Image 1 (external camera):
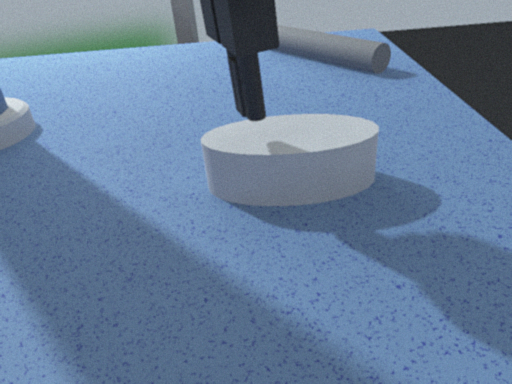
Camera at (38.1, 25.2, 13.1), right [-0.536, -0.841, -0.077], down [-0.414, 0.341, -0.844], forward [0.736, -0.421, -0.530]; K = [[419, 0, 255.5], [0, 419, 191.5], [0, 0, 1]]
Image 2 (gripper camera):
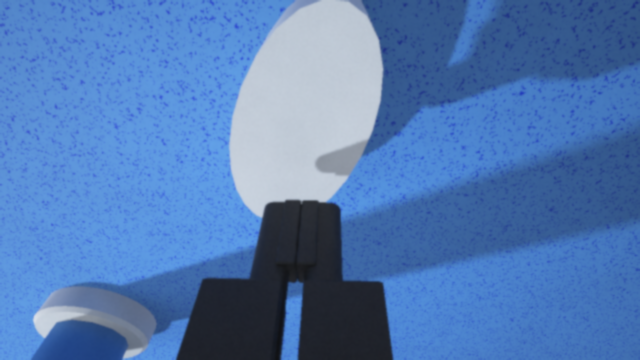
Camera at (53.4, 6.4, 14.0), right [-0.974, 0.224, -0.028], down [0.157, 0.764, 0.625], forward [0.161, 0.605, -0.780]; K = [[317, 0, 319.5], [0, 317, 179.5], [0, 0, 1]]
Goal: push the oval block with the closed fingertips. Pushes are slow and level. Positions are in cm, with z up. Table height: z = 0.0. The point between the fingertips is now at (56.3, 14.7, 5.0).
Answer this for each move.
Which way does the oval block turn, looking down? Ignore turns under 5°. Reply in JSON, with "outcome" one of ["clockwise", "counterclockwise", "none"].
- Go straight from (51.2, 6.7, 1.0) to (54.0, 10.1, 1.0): {"outcome": "none"}
